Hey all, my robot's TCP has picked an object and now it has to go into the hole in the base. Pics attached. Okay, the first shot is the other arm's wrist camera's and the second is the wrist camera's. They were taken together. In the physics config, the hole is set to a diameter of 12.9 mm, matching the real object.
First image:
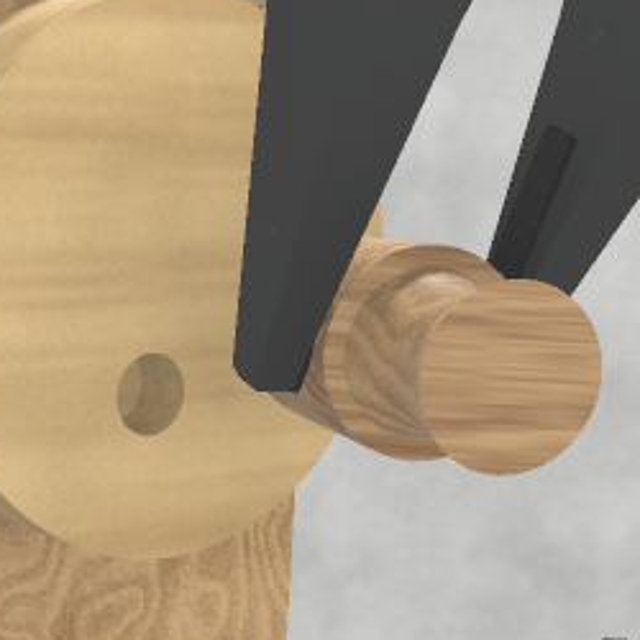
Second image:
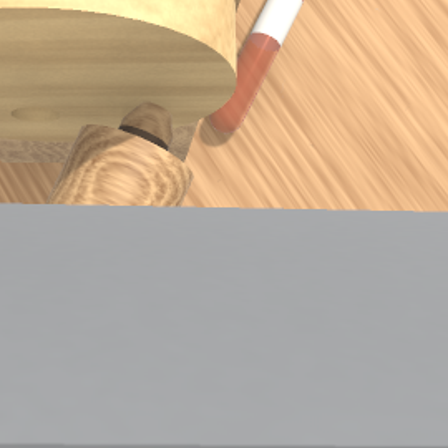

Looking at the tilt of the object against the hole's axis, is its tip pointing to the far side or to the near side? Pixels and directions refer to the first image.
far side
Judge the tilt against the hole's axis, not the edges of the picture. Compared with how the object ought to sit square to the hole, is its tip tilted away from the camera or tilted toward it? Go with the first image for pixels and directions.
Away from the camera
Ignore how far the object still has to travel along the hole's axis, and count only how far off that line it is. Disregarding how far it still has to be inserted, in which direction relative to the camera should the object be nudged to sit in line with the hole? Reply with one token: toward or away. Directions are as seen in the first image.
toward
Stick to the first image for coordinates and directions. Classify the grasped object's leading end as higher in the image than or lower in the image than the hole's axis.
higher
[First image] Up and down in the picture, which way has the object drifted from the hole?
Up
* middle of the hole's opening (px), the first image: x=150, y=394
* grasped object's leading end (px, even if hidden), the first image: x=312, y=322
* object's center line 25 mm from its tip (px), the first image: x=363, y=337
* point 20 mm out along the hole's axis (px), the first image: x=230, y=413
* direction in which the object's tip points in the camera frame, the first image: [-0.19, -0.29, 0.94]
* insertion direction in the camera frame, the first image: [-0.56, -0.27, 0.78]
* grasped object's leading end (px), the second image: x=156, y=110
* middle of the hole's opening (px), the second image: x=35, y=114
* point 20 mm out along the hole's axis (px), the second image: x=33, y=191
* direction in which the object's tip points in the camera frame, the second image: [0.42, -0.90, 0.14]
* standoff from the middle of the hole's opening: 2.1 mm
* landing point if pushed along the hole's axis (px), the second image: x=156, y=101
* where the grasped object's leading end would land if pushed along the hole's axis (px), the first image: x=303, y=321
